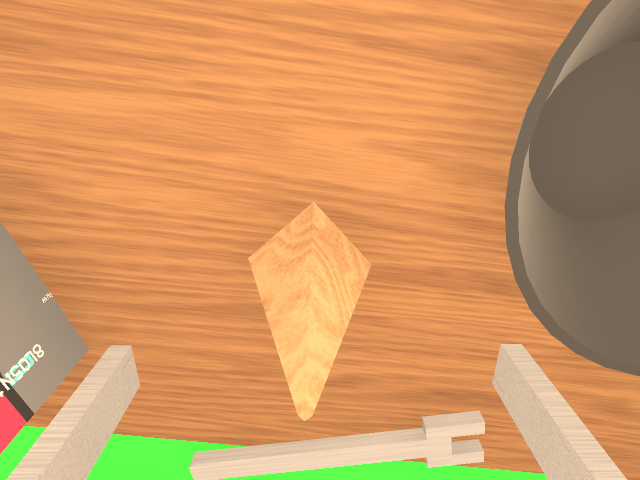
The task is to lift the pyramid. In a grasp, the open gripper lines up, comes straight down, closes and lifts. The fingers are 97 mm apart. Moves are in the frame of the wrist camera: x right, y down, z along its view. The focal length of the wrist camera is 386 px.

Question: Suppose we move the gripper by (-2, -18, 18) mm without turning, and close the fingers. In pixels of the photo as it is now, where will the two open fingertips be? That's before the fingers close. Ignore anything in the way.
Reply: (160, 289) and (463, 288)

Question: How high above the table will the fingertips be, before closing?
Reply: 50 mm

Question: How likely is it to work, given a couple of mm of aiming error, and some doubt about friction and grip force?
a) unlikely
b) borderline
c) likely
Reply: a
